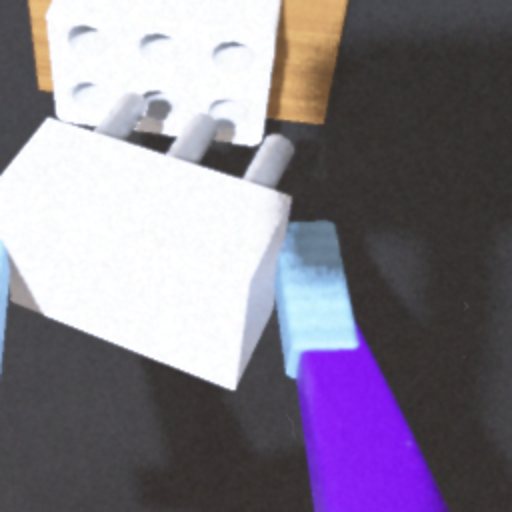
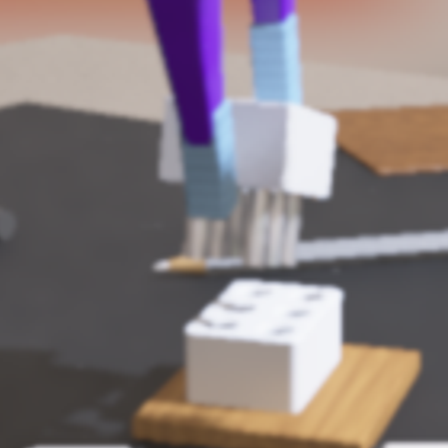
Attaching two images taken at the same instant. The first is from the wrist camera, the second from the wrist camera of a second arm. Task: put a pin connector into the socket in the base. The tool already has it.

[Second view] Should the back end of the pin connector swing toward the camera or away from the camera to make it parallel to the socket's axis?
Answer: toward
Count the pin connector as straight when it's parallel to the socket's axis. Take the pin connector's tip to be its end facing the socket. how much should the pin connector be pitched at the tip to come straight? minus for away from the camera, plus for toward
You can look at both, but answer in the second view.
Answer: -14°
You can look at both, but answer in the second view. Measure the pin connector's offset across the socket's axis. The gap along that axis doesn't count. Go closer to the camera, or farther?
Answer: Farther.
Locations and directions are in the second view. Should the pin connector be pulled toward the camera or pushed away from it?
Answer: pushed
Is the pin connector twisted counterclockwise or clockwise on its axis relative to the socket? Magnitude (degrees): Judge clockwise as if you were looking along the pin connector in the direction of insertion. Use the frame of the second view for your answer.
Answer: 0°
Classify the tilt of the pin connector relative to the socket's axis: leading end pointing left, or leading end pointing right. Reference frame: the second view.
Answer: left
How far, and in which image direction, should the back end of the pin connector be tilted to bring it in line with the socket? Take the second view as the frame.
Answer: 5° to the left
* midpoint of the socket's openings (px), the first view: (157,81)
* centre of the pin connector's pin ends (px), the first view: (203,152)
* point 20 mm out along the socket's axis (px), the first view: (134,165)
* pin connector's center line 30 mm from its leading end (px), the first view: (118,288)
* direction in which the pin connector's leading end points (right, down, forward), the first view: [0.44, -0.67, 0.59]
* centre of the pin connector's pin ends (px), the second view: (241,261)
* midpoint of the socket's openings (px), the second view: (265,309)
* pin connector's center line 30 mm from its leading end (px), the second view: (253,112)
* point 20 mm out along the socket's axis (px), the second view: (265,218)
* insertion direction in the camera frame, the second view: [0.00, 0.91, 0.41]
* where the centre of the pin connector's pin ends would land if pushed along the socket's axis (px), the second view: (241,322)
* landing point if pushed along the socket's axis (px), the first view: (214,98)
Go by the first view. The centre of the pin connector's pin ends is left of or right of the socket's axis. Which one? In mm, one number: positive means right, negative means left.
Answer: 9.9
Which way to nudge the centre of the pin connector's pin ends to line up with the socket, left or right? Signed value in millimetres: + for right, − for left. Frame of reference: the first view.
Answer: -9.9
